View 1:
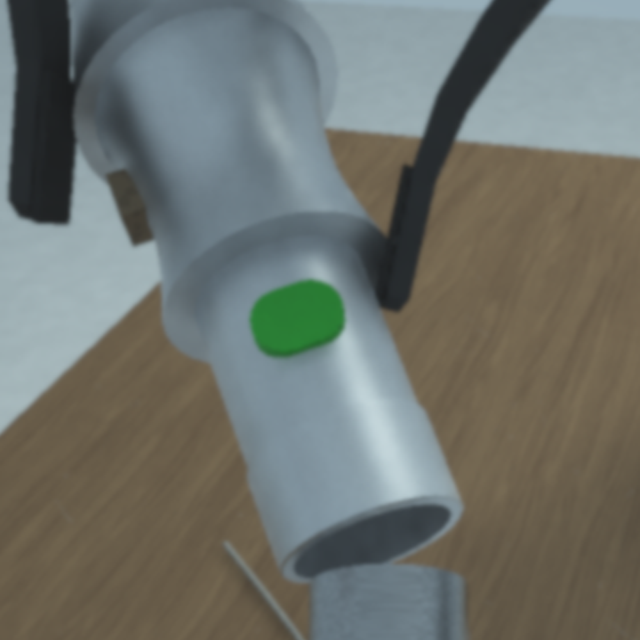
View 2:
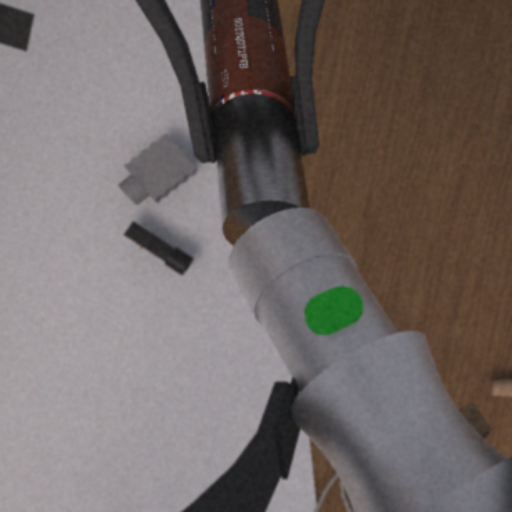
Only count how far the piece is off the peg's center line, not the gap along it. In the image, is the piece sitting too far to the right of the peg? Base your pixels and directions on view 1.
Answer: No
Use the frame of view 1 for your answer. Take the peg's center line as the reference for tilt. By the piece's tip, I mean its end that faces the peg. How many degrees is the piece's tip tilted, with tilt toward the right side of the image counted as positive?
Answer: 20.0°
